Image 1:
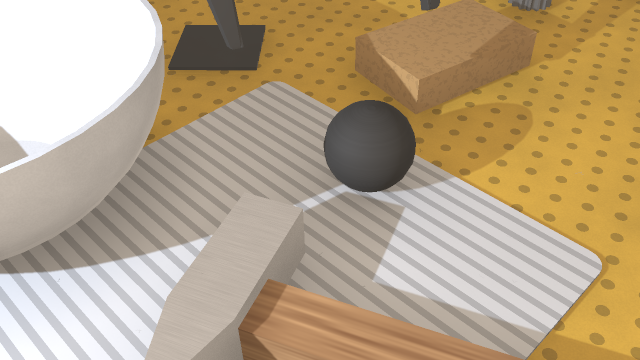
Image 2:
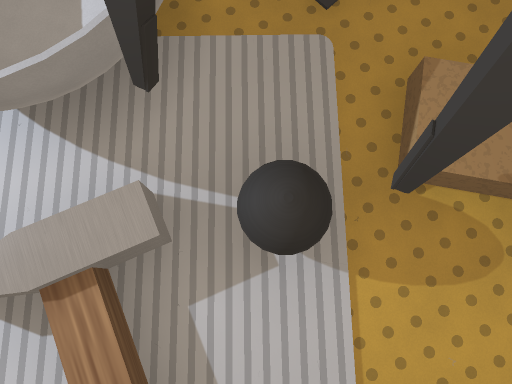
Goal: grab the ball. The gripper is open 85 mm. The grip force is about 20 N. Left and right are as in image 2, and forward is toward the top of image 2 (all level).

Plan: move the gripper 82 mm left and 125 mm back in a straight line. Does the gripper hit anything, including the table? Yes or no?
No
